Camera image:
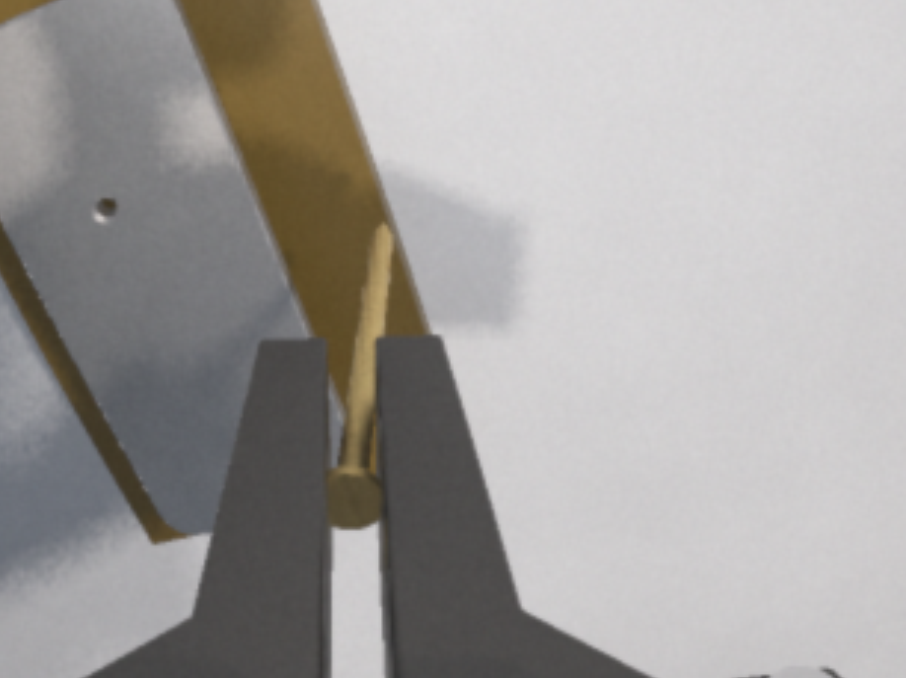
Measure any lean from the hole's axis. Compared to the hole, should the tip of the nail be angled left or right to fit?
Left.

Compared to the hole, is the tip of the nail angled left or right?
Right.

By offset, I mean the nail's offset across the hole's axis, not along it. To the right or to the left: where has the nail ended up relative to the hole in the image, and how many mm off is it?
To the right, 33.6 mm

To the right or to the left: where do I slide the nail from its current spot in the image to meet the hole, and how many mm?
To the left, 33.6 mm

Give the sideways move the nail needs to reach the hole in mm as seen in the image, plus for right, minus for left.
-33.6 mm

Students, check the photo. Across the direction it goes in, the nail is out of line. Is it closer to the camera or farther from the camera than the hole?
Closer

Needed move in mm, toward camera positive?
-11.3 mm

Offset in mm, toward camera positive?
11.3 mm
